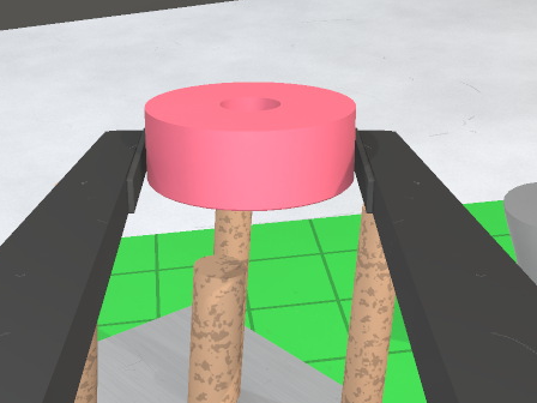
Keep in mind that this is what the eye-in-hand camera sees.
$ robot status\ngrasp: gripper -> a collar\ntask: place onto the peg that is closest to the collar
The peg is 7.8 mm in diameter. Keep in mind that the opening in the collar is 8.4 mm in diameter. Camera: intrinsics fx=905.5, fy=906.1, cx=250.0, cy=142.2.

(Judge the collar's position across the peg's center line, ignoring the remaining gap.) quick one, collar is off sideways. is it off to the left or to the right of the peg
to the right
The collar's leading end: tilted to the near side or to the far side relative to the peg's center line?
Near side
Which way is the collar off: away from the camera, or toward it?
toward
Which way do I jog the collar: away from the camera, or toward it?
away
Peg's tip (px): (219, 266)
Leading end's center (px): (250, 176)
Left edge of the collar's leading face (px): (148, 176)
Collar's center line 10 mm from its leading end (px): (250, 106)
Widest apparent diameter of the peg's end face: 52 px
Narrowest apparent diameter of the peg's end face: 24 px
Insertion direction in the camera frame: [-0.06, 0.94, 0.32]
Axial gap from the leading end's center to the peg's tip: 0.0156 m
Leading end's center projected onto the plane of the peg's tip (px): (244, 276)
